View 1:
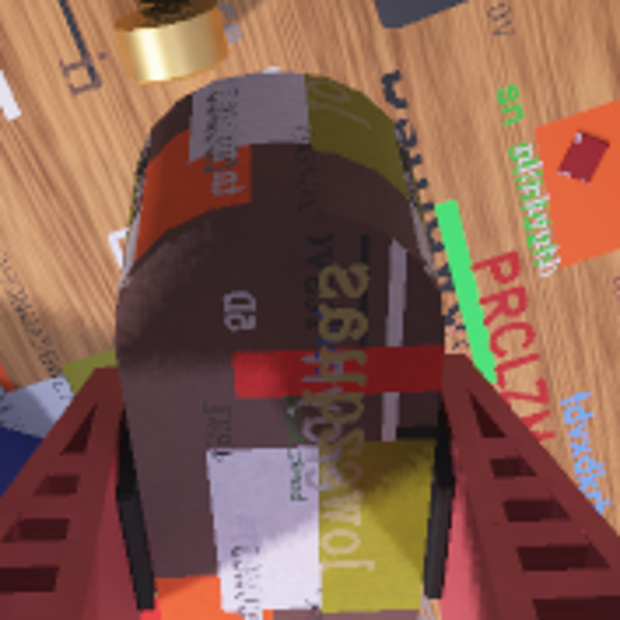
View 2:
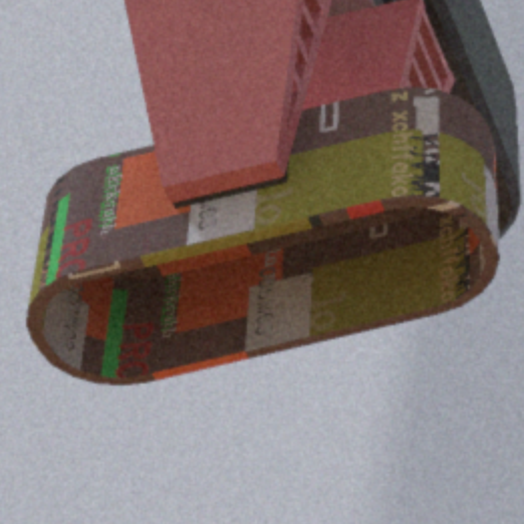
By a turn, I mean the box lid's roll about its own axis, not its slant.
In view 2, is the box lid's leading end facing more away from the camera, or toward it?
Toward
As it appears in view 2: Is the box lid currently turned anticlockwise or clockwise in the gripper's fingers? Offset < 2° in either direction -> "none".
none
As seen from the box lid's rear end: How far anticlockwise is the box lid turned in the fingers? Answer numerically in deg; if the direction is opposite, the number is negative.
0
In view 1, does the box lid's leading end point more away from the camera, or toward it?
Away
